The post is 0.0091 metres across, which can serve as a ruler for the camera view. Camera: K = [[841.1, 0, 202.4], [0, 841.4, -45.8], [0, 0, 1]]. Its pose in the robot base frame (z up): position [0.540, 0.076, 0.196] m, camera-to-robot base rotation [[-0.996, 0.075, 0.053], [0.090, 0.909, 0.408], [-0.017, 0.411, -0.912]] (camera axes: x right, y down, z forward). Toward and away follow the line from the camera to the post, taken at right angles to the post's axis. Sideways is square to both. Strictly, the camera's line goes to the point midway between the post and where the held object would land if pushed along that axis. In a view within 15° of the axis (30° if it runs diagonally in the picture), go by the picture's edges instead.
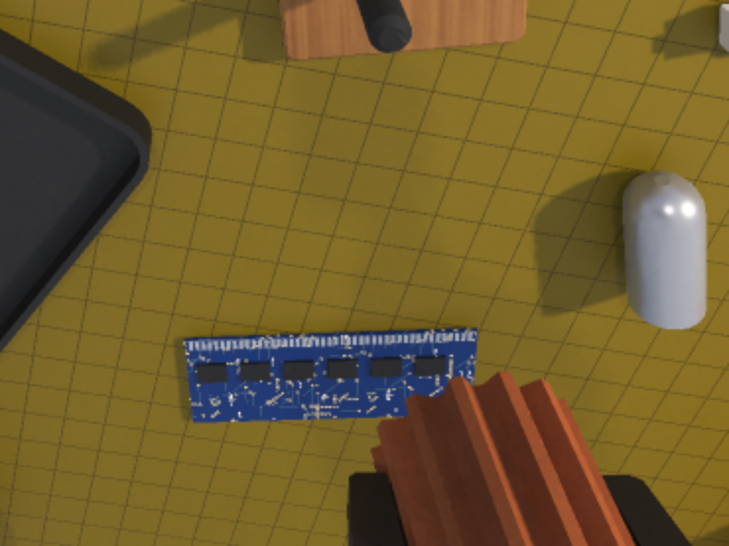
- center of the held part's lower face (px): [469, 433]
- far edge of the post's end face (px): [395, 49]
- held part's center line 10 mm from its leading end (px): [501, 523]
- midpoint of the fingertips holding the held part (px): [490, 486]
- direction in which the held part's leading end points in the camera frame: [-0.09, -0.50, 0.86]
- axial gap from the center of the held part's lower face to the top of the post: 0.0813 m
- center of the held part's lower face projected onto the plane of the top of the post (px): [363, 70]
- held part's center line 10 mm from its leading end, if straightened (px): [493, 518]
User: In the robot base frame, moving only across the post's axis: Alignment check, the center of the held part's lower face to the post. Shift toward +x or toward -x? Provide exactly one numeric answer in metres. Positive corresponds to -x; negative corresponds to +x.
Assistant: 0.0059
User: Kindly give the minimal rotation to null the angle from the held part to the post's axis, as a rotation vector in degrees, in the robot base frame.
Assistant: [6, 6, 0]
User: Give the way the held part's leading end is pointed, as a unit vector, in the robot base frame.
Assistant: [0.10, -0.11, -0.99]
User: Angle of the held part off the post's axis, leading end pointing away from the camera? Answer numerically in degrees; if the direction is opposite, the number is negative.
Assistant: -8
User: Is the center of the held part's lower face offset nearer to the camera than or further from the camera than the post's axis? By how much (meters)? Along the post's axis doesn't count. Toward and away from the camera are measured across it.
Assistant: further, 0.0055 m
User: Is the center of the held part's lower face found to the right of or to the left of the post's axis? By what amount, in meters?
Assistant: left, 0.0076 m
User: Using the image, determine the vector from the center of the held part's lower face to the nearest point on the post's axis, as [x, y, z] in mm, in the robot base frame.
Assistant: [-5.9, -7.3, 0.0]
